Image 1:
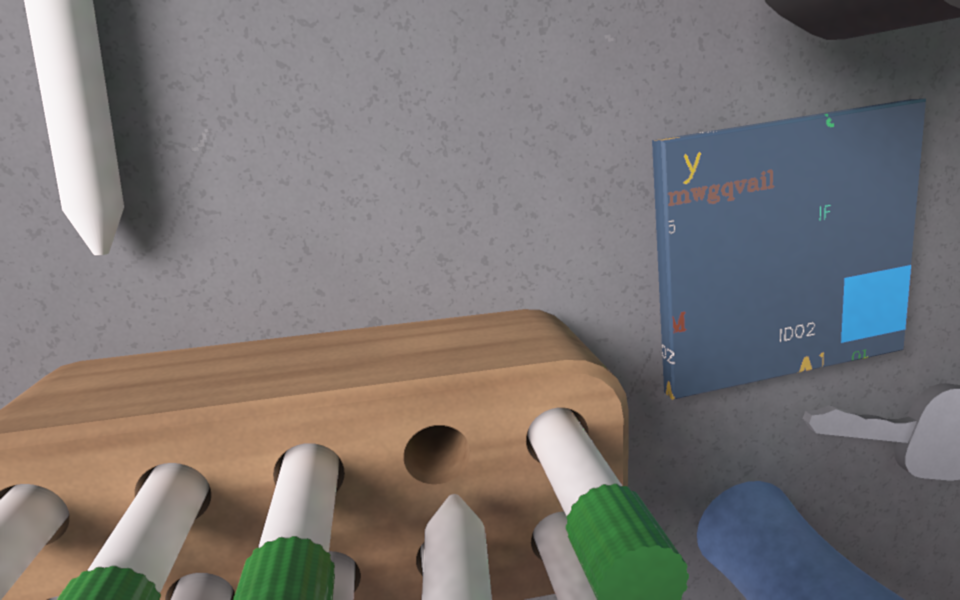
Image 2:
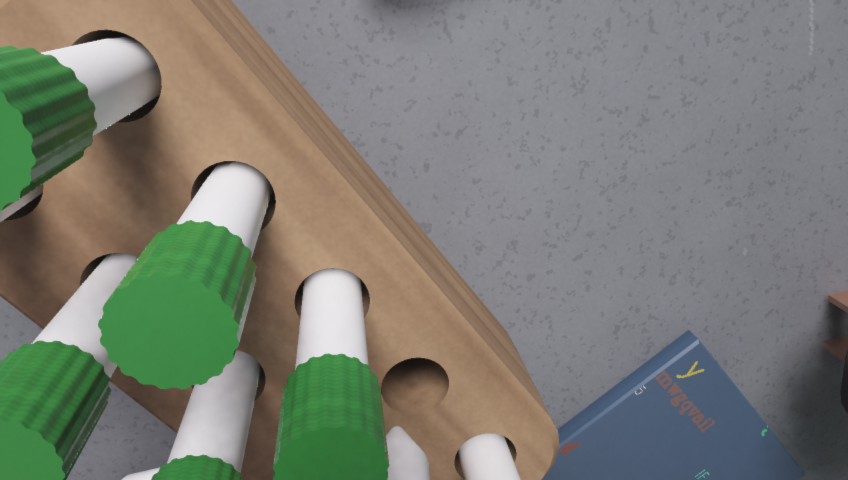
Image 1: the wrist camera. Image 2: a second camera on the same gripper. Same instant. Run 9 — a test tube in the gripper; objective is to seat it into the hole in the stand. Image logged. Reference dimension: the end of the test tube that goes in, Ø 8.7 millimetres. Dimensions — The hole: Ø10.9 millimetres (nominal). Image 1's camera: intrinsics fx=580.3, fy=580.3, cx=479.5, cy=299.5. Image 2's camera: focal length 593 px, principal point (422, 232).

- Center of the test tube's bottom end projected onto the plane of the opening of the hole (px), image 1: (450, 483)
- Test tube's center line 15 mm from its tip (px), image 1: (456, 571)
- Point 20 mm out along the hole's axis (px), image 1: (451, 537)
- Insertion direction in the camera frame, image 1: [-0.17, -0.28, 0.95]
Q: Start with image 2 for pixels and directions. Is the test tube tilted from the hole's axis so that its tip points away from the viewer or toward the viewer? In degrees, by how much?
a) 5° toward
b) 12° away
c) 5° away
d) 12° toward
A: c
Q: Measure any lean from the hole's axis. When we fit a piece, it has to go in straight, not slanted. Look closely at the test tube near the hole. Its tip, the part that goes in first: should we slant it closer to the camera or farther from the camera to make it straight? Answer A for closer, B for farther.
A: A
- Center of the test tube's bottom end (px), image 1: (454, 500)
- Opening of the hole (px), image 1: (437, 455)
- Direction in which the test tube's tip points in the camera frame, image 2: [-0.06, -0.31, 0.95]
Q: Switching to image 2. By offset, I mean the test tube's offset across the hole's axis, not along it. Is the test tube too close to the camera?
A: No.
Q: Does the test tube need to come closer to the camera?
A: Yes.
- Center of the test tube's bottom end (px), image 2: (396, 432)
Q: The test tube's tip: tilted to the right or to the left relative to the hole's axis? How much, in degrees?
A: Right, 4°
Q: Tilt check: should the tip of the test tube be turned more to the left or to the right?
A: left
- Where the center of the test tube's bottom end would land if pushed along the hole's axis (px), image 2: (394, 413)
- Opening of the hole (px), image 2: (415, 386)
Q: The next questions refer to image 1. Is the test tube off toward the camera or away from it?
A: away
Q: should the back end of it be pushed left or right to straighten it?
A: right
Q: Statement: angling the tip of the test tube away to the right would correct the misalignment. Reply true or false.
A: false
